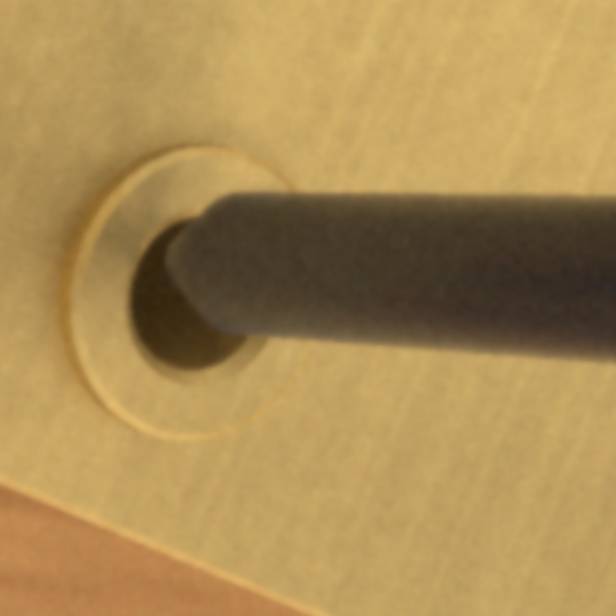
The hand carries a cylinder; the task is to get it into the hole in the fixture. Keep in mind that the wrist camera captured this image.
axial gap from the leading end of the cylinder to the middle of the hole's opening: 1.8 mm
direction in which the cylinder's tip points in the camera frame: [-0.53, 0.00, 0.85]
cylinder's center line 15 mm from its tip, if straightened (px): (364, 309)
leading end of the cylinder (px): (185, 260)
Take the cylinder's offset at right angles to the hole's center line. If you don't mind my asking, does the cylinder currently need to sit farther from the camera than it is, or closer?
farther
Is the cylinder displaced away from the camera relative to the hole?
No
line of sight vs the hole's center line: 34 degrees
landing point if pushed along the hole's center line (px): (166, 255)
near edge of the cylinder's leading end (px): (166, 255)
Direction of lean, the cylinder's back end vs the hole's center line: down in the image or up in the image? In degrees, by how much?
8 degrees up
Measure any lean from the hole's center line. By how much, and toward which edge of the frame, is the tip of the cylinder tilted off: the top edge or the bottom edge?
8° toward the bottom edge
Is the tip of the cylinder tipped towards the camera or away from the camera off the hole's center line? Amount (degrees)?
6 degrees towards
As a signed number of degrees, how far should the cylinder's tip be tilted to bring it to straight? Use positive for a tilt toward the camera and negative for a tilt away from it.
-6°
